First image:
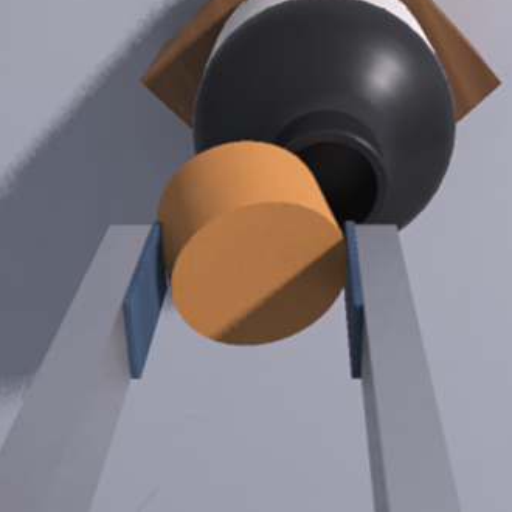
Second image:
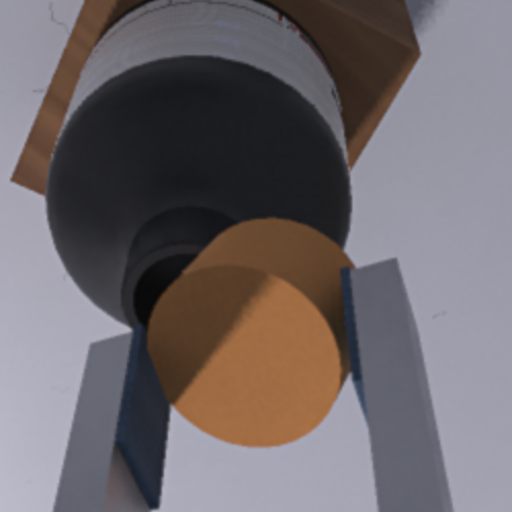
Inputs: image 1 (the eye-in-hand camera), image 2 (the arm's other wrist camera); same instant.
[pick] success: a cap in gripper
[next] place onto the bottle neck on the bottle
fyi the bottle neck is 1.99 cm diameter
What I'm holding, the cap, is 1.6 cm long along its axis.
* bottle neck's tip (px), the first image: [327, 190]
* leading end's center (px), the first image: [239, 213]
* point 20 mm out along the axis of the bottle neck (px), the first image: [330, 243]
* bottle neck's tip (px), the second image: [189, 303]
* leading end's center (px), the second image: [279, 306]
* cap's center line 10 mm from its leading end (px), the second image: [257, 338]
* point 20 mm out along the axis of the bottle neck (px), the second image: [181, 384]
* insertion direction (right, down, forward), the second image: [0.01, -0.60, 0.80]
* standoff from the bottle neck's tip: 8.3 mm
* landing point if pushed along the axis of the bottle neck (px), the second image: [279, 275]
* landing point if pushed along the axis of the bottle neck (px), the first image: [242, 193]
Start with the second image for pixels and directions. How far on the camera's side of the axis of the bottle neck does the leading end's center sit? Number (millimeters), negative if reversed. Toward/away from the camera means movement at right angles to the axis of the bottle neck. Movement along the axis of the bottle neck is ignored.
5.4
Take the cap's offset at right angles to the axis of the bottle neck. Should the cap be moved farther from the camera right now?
Yes
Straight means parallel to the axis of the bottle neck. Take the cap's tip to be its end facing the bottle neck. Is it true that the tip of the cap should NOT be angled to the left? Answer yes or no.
no
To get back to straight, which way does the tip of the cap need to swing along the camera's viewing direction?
Toward the camera
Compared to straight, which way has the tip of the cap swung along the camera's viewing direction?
Away from the camera
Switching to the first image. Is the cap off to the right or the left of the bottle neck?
It's off to the left.
